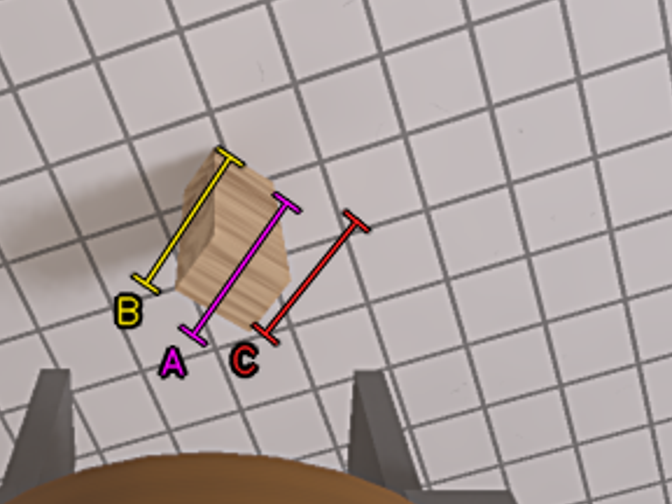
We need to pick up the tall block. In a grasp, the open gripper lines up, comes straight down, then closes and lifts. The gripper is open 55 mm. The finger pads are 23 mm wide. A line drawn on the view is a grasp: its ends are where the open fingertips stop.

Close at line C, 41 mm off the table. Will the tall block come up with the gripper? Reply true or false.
false
